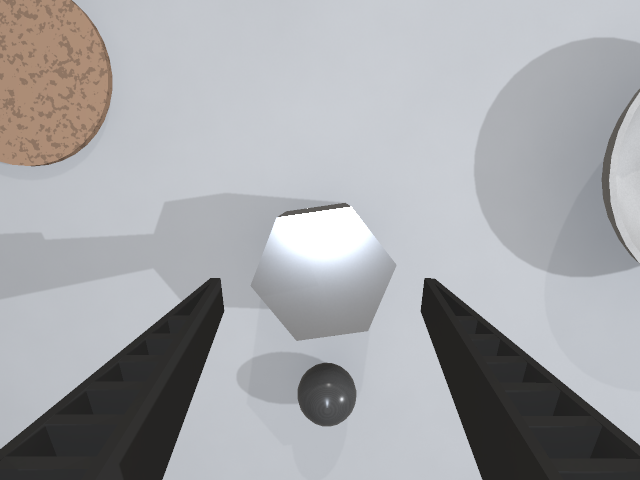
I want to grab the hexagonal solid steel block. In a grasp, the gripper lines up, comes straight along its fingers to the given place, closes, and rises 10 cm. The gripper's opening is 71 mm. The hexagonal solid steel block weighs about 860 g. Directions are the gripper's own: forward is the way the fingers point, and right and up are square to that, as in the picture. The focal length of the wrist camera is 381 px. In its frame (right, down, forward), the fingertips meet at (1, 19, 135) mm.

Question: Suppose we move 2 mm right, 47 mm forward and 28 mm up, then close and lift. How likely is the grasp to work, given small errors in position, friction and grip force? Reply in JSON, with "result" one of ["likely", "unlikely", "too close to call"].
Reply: {"result": "unlikely"}
